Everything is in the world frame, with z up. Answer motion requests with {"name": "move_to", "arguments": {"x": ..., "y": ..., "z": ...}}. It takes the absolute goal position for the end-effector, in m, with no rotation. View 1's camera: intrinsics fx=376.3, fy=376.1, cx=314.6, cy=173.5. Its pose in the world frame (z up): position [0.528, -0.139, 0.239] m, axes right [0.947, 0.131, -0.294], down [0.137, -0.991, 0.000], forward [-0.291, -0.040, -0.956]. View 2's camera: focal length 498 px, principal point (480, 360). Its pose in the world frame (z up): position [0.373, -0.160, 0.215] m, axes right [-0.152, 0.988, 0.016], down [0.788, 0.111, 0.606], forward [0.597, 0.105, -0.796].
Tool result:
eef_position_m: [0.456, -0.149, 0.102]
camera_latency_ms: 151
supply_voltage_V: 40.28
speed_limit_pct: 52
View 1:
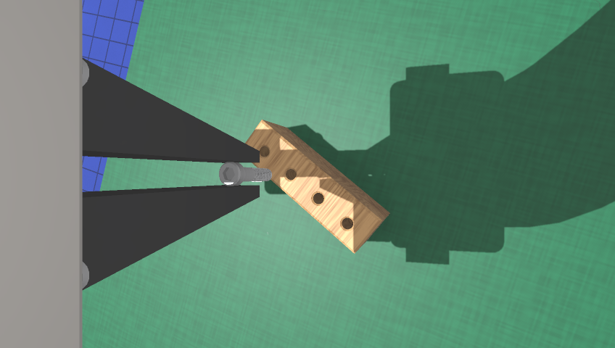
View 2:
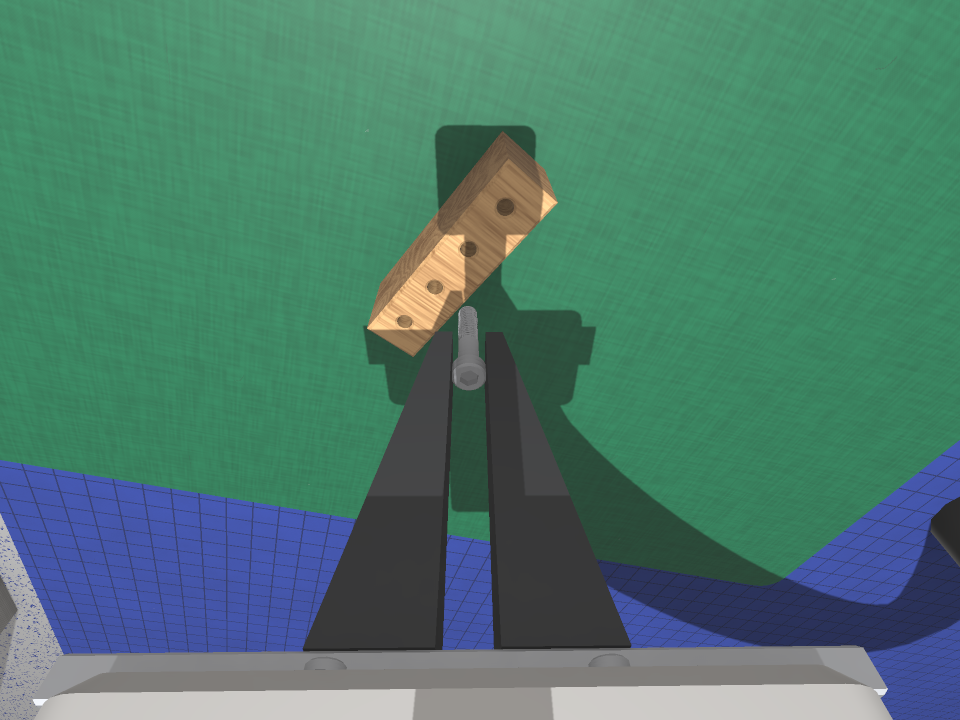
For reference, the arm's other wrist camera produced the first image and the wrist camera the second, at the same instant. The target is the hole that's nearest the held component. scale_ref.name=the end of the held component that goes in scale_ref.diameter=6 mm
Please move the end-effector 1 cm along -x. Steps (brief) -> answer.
Now at [0.456, -0.149, 0.102]
Move by [-0.010, 0.000, 0.000]
x: 0.456 - 0.010 = 0.446
y: -0.149 + 0.000 = -0.149
z: 0.102 + 0.000 = 0.102
So: {"name": "move_to", "arguments": {"x": 0.446, "y": -0.149, "z": 0.102}}
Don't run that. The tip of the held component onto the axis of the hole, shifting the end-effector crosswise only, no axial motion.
{"name": "move_to", "arguments": {"x": 0.453, "y": -0.149, "z": 0.102}}
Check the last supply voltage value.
40.28 V
